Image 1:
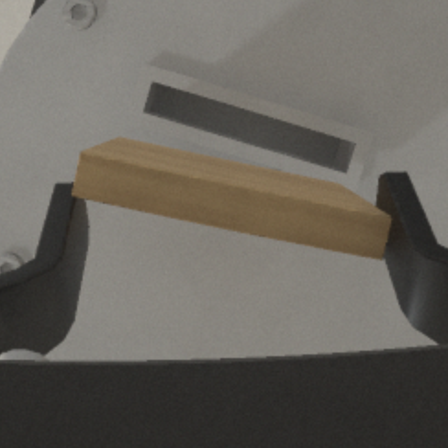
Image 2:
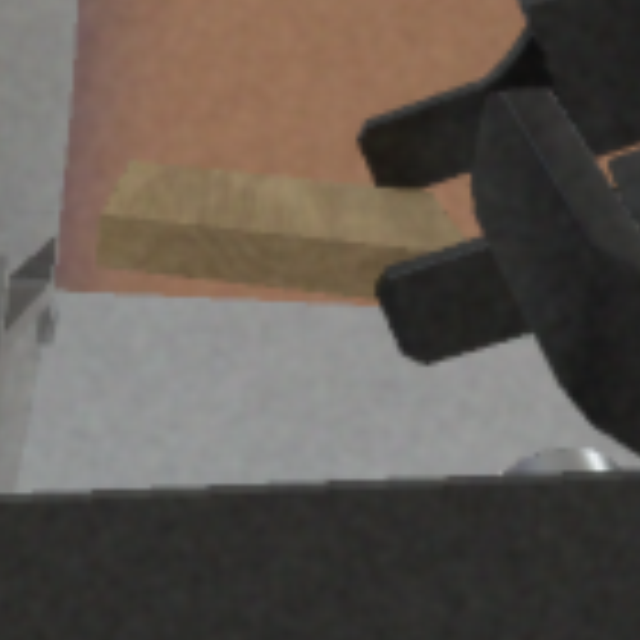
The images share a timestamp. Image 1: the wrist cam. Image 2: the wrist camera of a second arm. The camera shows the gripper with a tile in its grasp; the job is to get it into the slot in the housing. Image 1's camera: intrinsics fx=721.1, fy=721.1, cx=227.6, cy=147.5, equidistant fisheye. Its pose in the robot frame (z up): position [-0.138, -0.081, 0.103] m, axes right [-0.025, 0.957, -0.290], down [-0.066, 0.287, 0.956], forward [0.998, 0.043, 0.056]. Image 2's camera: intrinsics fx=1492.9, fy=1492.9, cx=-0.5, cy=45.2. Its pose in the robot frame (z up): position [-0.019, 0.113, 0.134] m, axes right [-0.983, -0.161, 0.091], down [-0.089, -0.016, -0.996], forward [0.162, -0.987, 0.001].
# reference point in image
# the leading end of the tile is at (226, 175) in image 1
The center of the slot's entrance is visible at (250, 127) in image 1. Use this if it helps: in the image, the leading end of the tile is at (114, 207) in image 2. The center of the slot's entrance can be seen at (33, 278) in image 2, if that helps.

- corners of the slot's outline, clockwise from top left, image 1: (152, 81), (356, 143), (346, 173), (142, 112)
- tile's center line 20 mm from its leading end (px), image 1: (229, 188)
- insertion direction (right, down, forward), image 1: [-0.02, -0.07, 1.00]
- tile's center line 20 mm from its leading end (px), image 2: (276, 225)
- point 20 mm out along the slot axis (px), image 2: (194, 297)
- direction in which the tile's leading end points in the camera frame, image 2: [-0.98, -0.09, 0.16]
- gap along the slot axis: 9 mm
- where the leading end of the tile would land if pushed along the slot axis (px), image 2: (42, 200)
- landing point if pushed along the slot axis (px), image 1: (225, 171)
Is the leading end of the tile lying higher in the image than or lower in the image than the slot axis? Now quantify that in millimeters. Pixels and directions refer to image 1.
9 mm lower
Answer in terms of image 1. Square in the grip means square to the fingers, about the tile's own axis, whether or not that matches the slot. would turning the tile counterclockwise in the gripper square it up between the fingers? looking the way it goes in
yes
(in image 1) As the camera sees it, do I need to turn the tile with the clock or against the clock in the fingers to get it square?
against
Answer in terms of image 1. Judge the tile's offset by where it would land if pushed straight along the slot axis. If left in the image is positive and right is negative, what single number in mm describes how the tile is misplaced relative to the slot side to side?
+5 mm
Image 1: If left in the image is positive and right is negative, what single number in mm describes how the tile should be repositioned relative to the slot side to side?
-5 mm
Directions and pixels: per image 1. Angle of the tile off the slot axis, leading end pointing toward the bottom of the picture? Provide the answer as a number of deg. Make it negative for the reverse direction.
0
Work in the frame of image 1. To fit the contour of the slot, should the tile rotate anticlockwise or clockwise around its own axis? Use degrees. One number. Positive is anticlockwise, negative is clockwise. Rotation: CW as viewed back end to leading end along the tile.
-5
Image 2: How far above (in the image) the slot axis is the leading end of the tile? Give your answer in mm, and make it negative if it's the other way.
+10
